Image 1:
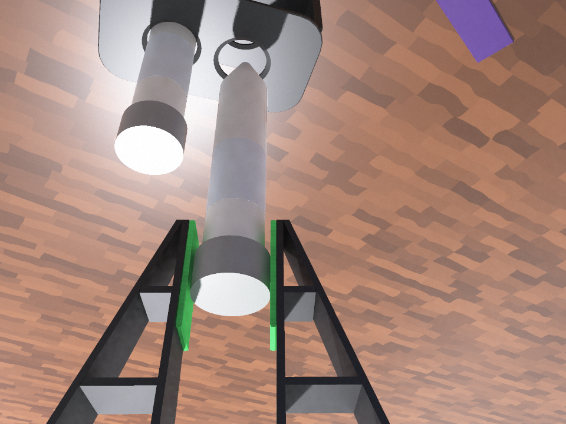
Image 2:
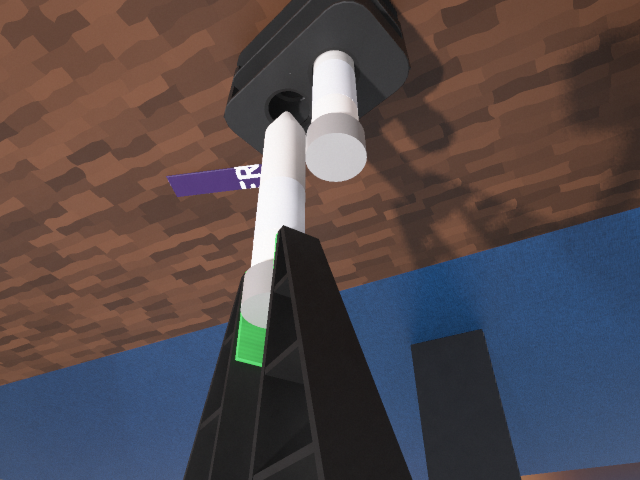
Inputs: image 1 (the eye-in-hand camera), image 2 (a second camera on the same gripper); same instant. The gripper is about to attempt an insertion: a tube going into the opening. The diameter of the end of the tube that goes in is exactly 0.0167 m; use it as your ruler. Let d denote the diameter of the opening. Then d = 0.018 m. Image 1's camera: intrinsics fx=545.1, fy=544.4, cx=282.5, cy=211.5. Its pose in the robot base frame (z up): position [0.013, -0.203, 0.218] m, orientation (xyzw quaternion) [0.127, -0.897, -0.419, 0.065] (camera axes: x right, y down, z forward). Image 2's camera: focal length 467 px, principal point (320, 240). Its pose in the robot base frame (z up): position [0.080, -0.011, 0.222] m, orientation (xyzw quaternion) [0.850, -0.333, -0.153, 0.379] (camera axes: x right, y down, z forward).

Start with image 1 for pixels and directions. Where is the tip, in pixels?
(245, 66)
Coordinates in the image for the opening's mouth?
(242, 62)
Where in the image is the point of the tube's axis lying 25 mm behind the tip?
(242, 109)
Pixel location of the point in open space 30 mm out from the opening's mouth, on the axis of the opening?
(238, 115)
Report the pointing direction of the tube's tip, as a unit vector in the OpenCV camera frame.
[-0.01, -0.75, 0.66]
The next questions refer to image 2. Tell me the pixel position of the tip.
(286, 115)
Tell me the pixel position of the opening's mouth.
(289, 110)
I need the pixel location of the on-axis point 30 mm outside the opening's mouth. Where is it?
(284, 154)
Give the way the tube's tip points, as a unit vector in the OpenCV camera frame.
[-0.01, -0.75, 0.66]
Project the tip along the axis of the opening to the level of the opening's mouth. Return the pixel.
(287, 112)
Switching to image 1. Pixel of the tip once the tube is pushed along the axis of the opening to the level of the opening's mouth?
(245, 63)
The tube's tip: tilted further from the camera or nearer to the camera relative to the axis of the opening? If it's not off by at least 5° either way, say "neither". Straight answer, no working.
neither
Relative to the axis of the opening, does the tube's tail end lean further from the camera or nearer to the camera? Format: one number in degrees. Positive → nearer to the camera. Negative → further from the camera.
1
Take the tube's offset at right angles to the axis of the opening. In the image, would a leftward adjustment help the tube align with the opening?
Yes
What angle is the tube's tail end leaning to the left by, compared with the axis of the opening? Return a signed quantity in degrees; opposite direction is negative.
0
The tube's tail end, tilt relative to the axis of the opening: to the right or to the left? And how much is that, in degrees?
0°
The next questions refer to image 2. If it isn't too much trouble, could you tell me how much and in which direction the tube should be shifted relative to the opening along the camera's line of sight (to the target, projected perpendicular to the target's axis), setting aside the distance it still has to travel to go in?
1 mm toward the camera
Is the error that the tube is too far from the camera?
Yes
